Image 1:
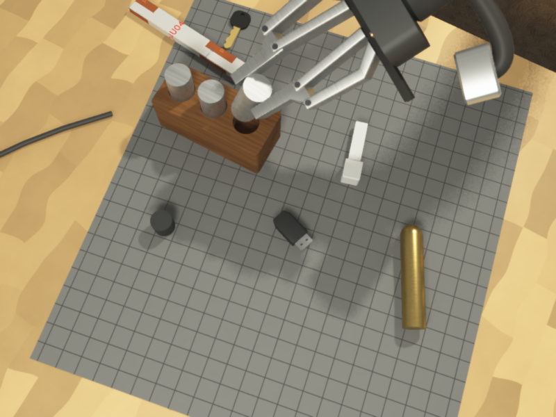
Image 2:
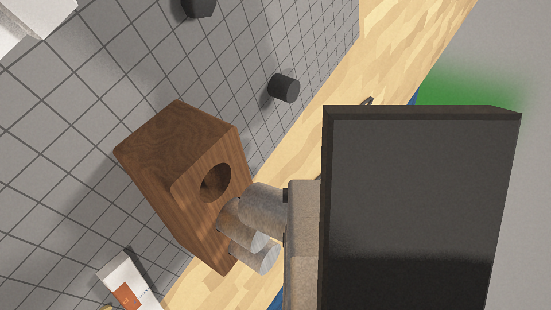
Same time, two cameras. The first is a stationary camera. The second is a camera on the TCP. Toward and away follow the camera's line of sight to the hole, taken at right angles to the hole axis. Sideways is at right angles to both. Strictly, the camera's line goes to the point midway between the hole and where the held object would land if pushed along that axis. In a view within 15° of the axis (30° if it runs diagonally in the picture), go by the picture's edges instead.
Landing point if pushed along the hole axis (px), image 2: (217, 182)
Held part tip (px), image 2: (254, 203)

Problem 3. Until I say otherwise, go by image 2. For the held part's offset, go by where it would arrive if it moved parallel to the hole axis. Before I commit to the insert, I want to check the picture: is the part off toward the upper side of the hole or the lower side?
It's off toward the upper side in the picture.

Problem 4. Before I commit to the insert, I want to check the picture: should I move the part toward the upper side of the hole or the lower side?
Move it toward the lower side in the picture.
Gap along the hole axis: 25.3 mm
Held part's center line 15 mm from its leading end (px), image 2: (276, 212)

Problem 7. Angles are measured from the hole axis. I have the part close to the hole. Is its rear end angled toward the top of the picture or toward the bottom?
Top

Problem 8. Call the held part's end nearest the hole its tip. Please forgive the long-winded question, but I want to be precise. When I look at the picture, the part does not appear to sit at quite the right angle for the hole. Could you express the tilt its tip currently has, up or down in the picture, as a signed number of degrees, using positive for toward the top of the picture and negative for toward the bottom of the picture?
-6.1°
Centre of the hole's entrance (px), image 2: (216, 183)
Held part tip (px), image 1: (244, 109)
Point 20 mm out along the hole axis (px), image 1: (245, 111)
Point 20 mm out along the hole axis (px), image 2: (245, 200)

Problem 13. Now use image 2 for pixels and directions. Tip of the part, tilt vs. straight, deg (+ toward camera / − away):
-15.1°

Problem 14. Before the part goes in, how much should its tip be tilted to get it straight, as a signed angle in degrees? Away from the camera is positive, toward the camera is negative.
-15.1°
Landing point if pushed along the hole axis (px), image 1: (245, 122)
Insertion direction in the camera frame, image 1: [-0.02, 0.31, 0.95]
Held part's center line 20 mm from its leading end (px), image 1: (249, 100)

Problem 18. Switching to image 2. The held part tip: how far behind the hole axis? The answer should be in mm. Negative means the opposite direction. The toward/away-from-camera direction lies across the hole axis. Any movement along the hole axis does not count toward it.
+0.4
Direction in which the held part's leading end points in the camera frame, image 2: [-0.75, -0.18, 0.64]
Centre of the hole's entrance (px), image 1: (246, 121)
